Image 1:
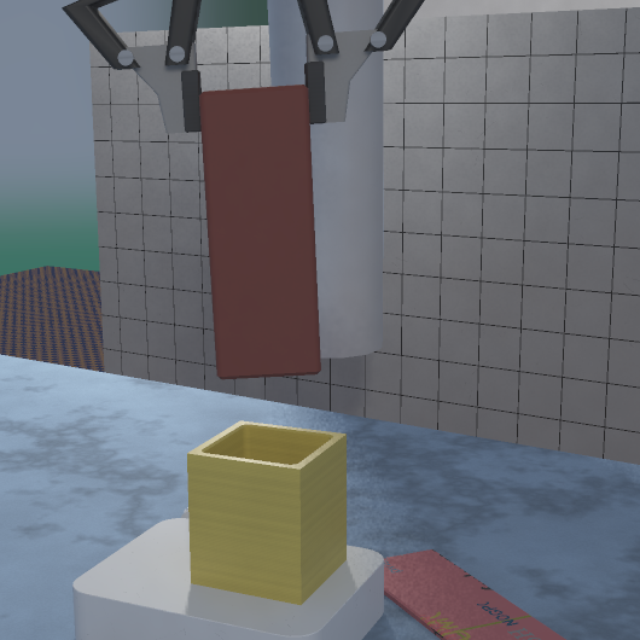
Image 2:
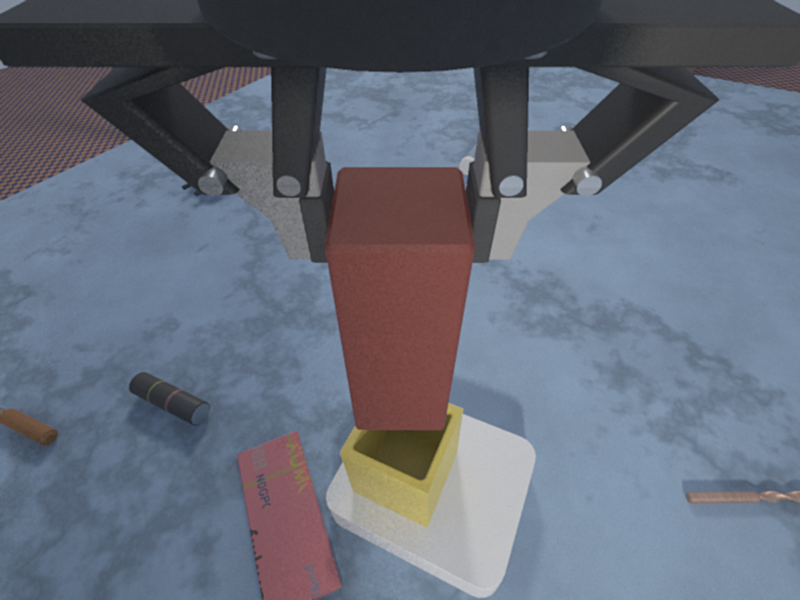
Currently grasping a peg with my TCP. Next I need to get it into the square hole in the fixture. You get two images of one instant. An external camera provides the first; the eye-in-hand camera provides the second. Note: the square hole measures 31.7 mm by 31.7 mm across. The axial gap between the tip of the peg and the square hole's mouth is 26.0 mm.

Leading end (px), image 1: (268, 366)
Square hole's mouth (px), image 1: (268, 443)
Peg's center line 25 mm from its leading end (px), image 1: (264, 287)
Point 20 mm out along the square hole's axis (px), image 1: (267, 382)
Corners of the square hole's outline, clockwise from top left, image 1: (201, 451), (244, 424), (333, 435), (294, 464)
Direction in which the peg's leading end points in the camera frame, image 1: [0.07, 0.98, 0.21]
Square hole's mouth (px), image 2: (403, 429)
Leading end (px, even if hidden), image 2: (399, 391)
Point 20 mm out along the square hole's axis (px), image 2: (401, 405)
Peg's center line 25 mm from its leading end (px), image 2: (399, 353)
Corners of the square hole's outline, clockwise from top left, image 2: (386, 385), (453, 412), (423, 481), (350, 448)
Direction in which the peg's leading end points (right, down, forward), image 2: [0.00, 0.66, 0.75]
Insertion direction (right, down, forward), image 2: [0.04, 0.68, 0.73]
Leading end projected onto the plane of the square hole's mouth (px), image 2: (402, 424)
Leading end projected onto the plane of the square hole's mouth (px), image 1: (269, 445)
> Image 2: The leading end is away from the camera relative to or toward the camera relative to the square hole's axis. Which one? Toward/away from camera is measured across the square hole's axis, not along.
Away
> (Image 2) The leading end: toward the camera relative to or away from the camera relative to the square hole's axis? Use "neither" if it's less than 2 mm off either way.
Away
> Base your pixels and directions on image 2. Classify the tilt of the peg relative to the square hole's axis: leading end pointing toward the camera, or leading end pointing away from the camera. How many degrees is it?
1° away
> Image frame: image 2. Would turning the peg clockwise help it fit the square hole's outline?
Yes.
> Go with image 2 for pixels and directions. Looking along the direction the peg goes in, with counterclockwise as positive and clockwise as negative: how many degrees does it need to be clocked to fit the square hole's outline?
-25°
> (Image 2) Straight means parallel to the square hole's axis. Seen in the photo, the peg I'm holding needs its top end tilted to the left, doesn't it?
Yes
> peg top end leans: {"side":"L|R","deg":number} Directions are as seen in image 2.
{"side":"R","deg":2}
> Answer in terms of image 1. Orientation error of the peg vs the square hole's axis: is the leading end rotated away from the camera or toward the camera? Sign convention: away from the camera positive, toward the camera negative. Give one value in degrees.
-1
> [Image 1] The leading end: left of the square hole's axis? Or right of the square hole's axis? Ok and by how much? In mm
0.4 mm right
